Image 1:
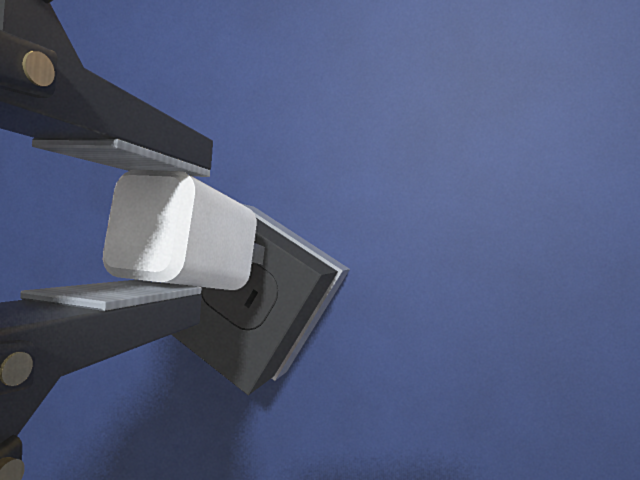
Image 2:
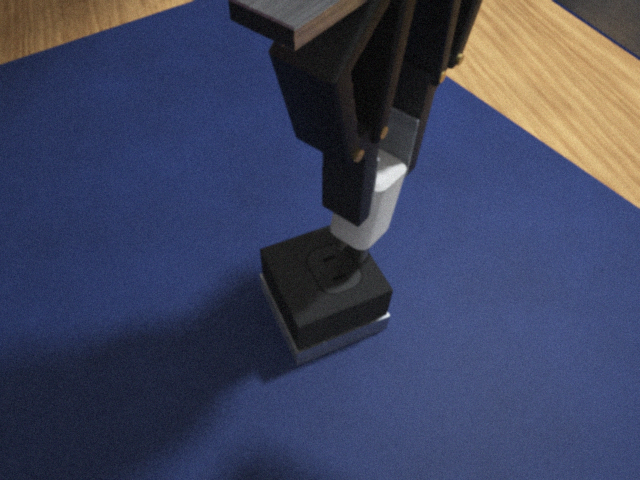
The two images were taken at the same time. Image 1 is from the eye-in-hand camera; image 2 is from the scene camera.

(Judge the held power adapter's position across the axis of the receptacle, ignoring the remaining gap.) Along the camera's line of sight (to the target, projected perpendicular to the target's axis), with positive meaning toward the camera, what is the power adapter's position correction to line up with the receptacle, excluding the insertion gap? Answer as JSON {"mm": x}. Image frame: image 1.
{"mm": -5}

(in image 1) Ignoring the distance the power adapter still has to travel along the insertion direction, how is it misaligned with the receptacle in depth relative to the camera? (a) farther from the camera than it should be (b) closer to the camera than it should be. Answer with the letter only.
b

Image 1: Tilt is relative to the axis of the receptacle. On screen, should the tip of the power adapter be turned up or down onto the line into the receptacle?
up

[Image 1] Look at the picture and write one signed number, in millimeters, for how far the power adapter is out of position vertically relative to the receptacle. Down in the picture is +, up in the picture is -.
-12 mm

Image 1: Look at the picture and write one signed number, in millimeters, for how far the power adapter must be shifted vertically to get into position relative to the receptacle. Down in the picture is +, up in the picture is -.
+12 mm

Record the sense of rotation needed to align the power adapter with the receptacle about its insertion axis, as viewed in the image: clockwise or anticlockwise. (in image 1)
clockwise

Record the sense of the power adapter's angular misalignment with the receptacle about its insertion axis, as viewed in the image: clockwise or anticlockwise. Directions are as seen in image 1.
anticlockwise

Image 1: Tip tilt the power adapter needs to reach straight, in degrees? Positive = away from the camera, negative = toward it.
-2°

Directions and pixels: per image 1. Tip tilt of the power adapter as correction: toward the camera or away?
As correction, the tip should be tilted 2° toward the camera.
